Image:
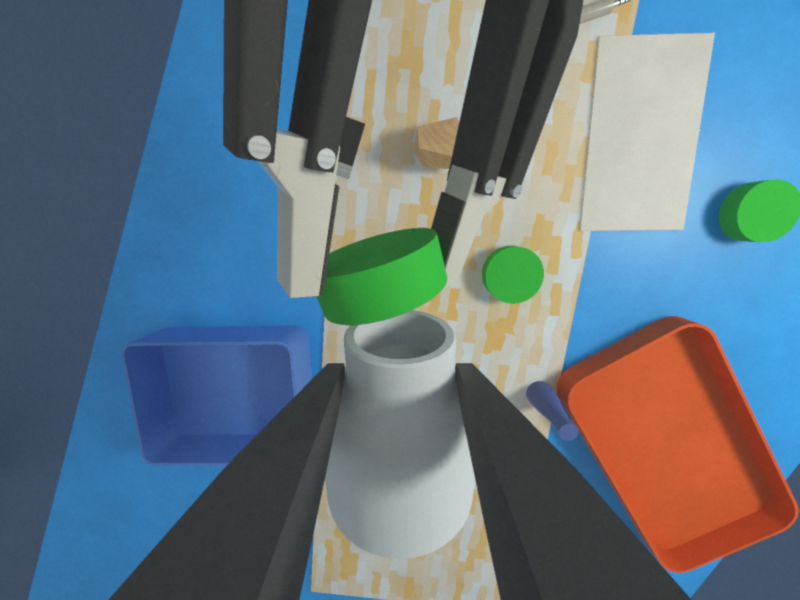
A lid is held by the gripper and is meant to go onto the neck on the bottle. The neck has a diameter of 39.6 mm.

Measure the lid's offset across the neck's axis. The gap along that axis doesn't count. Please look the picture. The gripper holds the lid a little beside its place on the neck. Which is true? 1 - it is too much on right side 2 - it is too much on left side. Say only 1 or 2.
2
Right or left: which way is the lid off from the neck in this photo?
It's off to the left.
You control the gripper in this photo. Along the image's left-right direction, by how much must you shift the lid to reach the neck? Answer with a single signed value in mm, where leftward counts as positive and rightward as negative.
-5.1 mm
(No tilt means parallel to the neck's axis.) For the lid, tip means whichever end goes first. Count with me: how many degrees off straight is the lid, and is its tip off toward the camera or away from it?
2 degrees, toward the camera.
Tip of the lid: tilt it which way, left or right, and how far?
16° to the left
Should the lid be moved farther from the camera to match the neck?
No
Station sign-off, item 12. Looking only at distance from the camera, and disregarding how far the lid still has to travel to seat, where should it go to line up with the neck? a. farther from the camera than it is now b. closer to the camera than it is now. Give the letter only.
b
